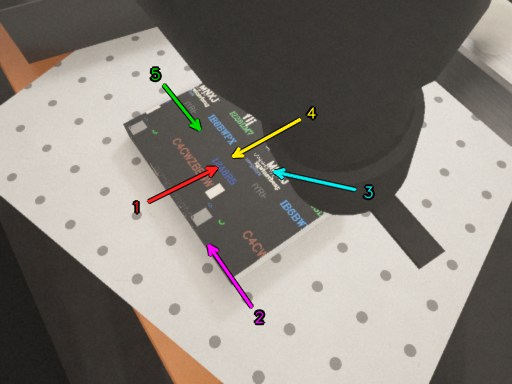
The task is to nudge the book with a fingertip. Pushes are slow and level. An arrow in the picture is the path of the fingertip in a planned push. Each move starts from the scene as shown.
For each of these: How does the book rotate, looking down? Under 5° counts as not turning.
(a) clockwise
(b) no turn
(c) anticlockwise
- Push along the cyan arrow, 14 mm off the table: a
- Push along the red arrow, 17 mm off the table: b
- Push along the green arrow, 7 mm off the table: b
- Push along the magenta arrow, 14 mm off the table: a
